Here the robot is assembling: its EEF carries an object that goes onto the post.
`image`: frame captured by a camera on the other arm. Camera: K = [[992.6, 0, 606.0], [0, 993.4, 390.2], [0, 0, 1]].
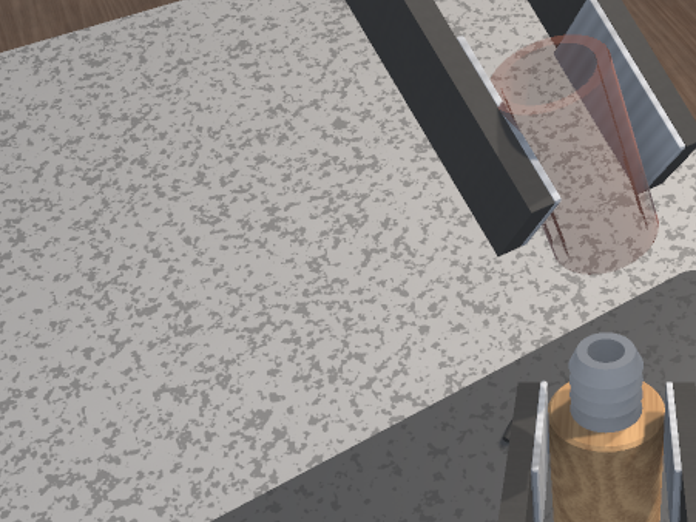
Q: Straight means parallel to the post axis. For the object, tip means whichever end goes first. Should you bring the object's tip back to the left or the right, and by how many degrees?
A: The left, 14°

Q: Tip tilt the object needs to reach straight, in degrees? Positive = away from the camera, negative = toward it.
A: -10°

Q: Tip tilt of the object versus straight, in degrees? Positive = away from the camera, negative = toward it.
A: +10°

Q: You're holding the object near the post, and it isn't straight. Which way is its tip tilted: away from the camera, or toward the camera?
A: away
